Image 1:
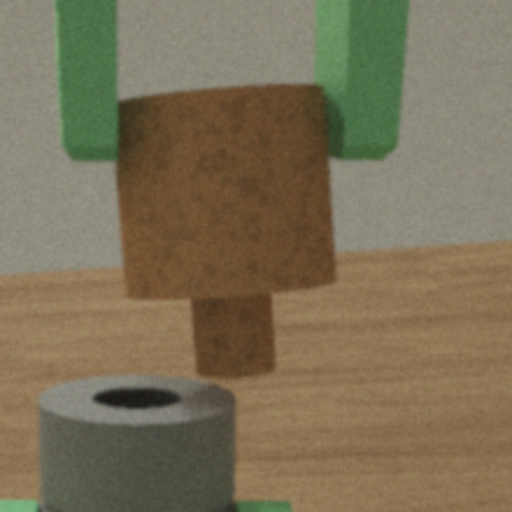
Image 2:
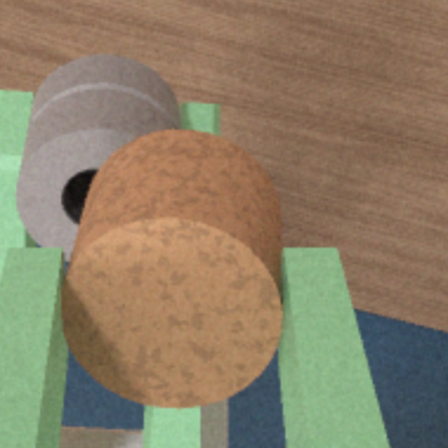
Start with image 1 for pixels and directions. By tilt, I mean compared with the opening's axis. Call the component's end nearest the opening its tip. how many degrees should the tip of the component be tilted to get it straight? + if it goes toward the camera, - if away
-5.2°

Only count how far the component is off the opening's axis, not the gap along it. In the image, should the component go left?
Yes

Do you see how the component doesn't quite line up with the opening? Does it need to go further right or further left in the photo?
It needs to go further left.

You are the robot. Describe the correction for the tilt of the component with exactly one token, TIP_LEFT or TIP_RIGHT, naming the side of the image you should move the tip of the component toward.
TIP_LEFT

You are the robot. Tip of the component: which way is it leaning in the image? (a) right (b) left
a

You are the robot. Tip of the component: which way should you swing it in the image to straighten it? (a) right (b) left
b

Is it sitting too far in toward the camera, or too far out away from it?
Too far out away from it
